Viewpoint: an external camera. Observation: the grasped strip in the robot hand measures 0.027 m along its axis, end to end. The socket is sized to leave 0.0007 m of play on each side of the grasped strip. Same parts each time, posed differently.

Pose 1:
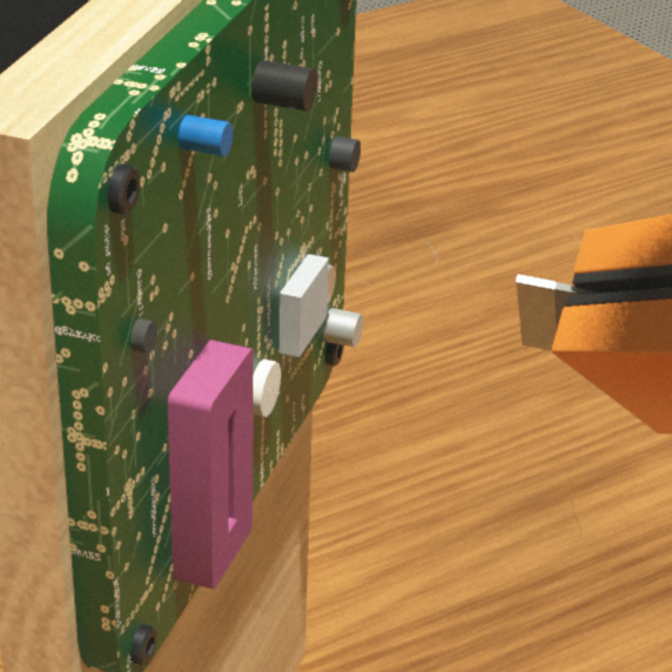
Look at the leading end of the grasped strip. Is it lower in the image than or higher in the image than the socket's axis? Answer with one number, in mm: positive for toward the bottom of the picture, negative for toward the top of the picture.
-24
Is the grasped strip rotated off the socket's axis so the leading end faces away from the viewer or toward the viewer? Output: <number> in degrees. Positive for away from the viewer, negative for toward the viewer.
0
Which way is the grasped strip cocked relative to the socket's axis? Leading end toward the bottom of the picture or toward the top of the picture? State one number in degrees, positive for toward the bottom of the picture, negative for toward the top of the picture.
0
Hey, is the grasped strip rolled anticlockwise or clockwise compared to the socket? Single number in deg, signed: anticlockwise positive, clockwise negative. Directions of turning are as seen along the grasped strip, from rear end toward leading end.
+31
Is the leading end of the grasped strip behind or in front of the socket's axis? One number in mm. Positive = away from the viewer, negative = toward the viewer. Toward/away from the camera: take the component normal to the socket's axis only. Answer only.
-5

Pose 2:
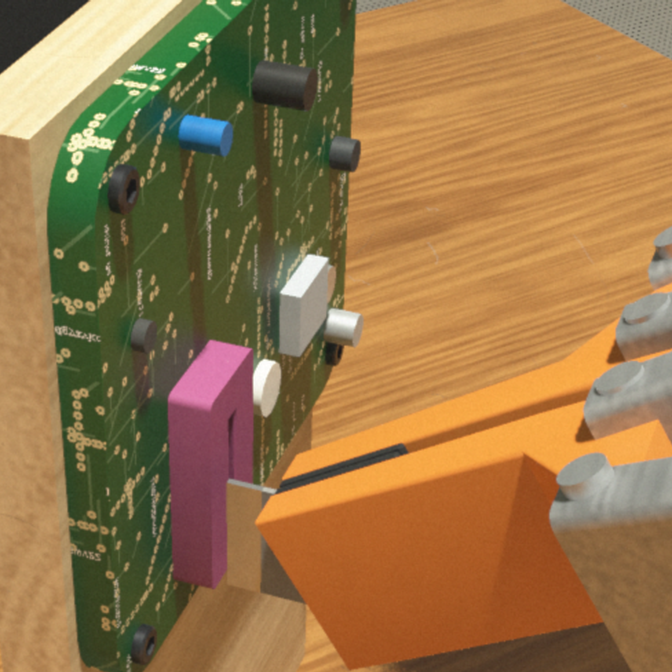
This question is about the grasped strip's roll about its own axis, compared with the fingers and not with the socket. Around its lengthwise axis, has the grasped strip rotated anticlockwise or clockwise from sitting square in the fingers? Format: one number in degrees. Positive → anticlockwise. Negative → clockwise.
0
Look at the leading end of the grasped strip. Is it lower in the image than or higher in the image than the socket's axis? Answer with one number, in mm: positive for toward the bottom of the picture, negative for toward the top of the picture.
+7
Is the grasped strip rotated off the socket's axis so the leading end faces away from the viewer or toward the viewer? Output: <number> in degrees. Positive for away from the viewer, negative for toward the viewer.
0
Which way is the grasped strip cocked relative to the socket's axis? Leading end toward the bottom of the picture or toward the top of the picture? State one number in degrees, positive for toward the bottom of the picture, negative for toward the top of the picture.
0
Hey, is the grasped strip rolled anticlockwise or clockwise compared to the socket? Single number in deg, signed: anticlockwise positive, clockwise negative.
0
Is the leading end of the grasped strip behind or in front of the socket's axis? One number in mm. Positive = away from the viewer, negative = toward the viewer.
-8

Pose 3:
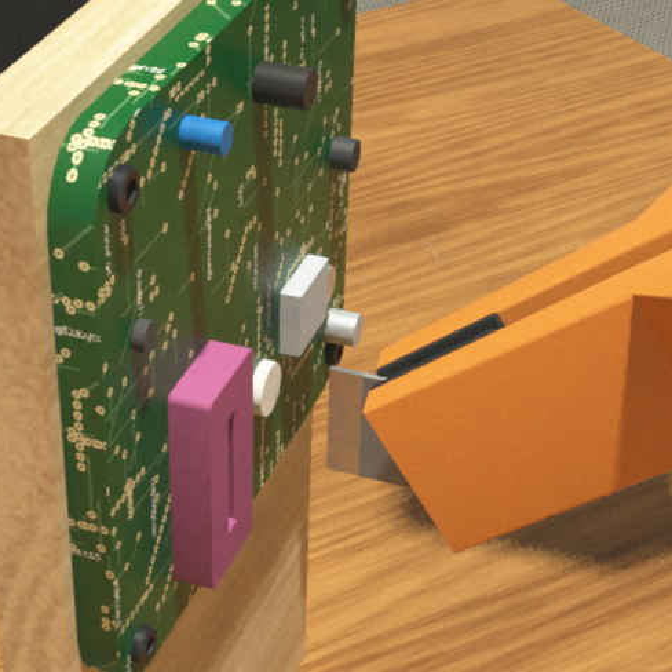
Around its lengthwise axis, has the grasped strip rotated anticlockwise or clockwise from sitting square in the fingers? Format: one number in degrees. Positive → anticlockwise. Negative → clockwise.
+6
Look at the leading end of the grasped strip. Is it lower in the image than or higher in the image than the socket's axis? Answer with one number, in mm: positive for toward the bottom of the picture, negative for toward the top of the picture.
-8
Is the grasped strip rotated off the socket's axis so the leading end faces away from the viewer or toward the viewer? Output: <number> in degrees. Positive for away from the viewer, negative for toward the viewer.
0
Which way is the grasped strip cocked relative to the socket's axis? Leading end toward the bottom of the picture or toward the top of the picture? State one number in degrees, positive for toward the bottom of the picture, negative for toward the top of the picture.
0
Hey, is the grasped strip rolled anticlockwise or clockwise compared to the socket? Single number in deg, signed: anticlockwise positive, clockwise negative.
0
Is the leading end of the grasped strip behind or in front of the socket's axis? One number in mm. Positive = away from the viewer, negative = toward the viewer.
+7

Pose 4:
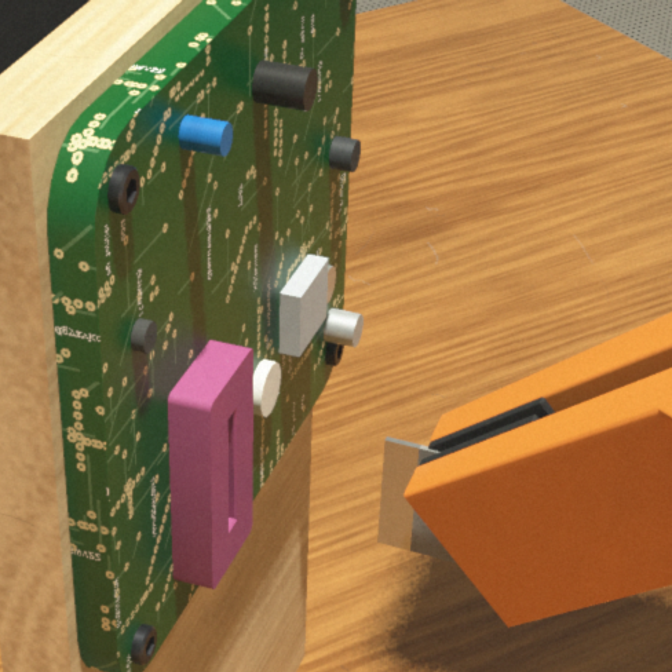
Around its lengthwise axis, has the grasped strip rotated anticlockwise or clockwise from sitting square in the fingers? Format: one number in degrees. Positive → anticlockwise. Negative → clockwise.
-7
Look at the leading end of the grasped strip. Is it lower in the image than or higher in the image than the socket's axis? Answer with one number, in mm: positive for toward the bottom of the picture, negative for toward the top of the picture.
-2
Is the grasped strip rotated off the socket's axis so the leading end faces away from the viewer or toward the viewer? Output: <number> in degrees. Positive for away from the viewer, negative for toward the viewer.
+2
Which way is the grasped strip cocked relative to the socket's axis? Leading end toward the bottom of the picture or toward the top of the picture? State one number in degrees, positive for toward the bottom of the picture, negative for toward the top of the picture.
-1
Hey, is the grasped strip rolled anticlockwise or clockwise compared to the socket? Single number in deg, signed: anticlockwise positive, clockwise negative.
-2
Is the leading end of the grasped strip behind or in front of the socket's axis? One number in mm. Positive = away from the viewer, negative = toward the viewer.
+2

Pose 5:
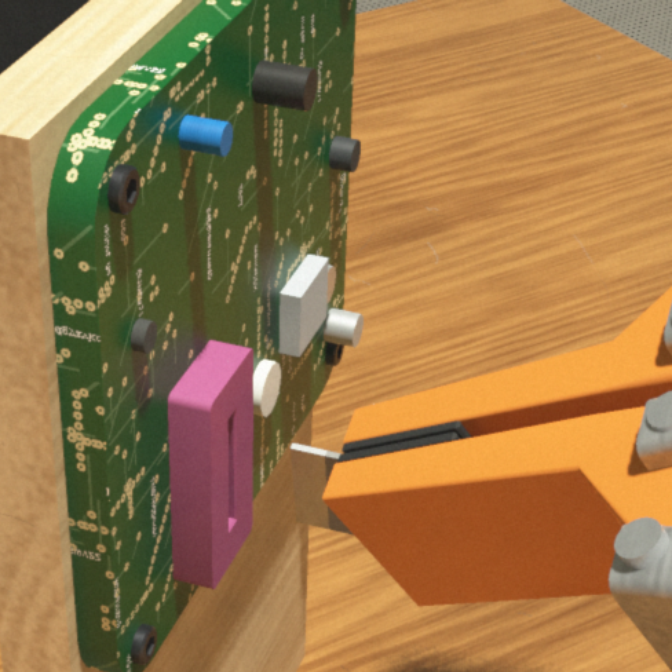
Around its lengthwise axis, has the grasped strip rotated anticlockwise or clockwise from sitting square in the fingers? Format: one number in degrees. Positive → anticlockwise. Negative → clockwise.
0
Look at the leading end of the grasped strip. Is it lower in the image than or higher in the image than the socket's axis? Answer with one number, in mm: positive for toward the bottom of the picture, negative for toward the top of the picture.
0
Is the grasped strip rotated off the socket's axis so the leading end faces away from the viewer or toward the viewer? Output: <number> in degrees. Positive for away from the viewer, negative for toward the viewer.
-3
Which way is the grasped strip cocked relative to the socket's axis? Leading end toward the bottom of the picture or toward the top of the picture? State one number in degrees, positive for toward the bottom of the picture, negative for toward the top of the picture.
+1
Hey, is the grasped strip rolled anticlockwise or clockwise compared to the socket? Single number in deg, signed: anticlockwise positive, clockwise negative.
+17
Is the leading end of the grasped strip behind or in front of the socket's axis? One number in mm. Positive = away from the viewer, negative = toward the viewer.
+2

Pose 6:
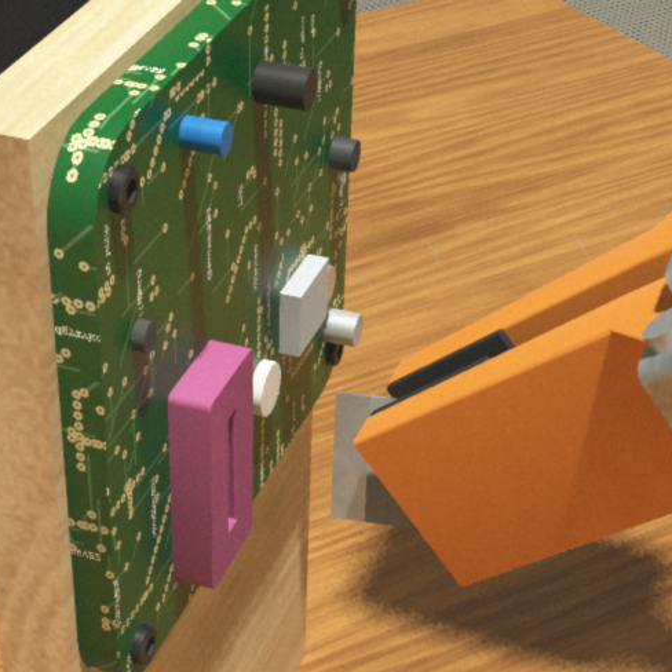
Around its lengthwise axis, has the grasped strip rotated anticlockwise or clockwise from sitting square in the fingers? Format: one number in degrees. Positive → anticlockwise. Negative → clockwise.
-21
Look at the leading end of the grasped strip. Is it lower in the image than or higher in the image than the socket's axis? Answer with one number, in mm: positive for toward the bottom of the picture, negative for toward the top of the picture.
-4
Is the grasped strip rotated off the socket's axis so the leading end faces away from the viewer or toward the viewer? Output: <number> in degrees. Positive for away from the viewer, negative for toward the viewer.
+4
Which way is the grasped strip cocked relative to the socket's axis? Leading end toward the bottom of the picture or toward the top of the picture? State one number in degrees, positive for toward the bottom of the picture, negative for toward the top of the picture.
+5
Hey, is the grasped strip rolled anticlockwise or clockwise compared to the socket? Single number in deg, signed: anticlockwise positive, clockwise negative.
-21
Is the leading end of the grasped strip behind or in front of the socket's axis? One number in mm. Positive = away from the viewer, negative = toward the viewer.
-3

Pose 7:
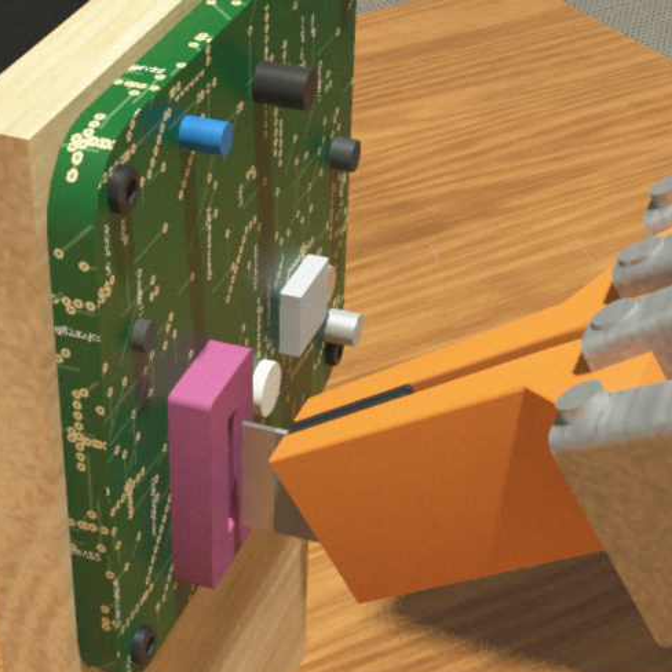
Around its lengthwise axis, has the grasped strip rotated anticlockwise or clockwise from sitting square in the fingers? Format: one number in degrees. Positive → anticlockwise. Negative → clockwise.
0
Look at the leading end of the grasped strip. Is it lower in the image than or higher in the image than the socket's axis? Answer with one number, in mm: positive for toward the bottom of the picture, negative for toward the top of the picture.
0
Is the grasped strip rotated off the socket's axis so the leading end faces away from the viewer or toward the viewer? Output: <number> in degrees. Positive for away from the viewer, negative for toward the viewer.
0
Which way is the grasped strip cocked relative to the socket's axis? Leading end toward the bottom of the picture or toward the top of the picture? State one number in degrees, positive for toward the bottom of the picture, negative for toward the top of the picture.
0
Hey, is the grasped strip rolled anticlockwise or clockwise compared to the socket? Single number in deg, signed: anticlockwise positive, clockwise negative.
0
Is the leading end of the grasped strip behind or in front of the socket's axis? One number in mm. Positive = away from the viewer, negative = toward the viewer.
0

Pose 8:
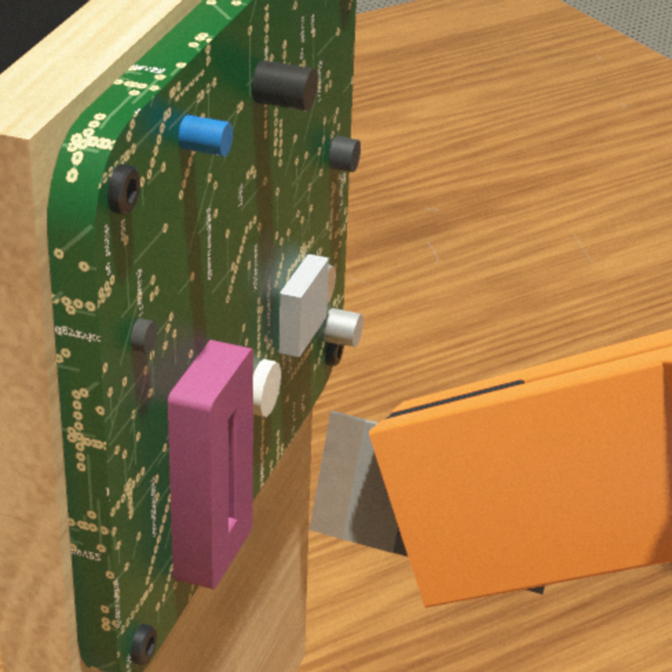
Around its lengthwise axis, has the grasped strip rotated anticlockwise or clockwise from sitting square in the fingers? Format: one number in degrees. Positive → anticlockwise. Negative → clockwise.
0
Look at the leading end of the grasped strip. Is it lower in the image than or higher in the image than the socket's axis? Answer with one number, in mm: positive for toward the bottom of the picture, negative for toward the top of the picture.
-2
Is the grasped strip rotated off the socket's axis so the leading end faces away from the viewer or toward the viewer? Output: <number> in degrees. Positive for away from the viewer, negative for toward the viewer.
-1
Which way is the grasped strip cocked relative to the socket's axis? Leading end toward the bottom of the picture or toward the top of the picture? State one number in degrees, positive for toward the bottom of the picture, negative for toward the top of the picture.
-2
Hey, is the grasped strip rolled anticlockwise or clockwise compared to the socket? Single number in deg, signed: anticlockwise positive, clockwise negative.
-18
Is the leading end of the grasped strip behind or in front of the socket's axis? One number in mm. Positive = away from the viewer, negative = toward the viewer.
-2
